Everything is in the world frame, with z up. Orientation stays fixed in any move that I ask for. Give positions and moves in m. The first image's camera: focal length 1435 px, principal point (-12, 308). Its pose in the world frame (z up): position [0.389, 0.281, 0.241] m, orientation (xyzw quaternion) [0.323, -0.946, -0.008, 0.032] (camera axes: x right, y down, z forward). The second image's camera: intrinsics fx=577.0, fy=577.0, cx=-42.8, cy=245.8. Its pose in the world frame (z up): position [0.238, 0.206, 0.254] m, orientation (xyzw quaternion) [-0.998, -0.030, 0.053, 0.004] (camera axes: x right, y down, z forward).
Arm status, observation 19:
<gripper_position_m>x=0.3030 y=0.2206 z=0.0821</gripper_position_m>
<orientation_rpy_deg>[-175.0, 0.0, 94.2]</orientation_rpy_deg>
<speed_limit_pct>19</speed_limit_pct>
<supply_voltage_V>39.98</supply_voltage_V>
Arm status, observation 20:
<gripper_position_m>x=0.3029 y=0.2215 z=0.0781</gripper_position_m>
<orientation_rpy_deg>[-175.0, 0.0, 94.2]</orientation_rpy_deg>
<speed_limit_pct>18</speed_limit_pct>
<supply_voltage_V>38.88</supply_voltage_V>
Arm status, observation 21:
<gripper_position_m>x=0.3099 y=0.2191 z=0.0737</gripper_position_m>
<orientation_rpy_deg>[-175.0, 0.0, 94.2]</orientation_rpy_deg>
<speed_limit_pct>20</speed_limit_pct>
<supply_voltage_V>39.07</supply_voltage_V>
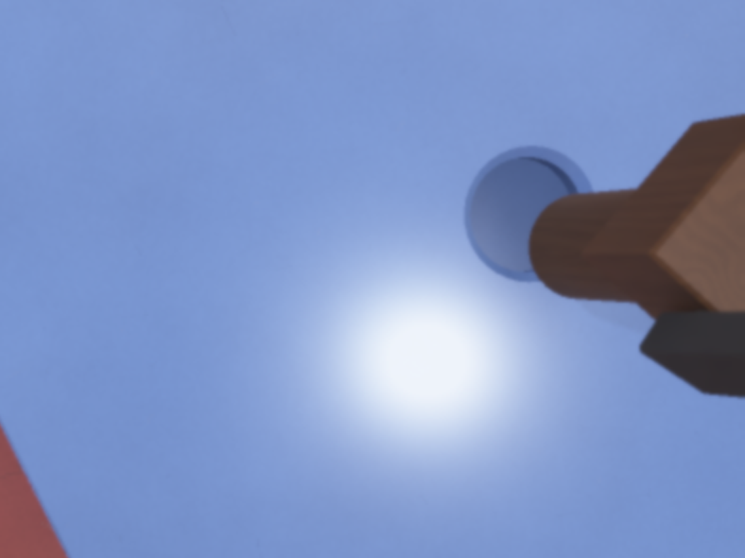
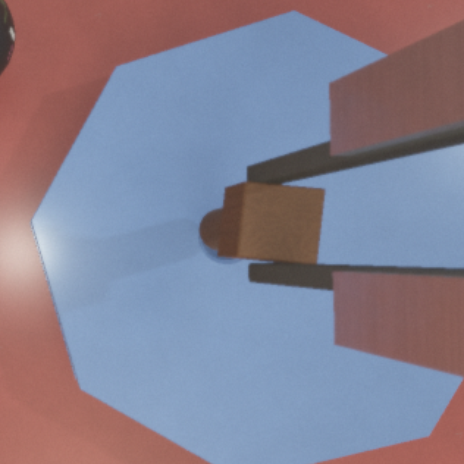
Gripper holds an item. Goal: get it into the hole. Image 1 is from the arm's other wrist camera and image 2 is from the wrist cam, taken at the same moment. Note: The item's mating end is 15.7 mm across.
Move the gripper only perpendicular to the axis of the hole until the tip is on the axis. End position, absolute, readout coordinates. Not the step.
x=0.3155 y=0.2170 z=0.0737
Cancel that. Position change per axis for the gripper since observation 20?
x=0.0070 y=-0.0024 z=-0.0044
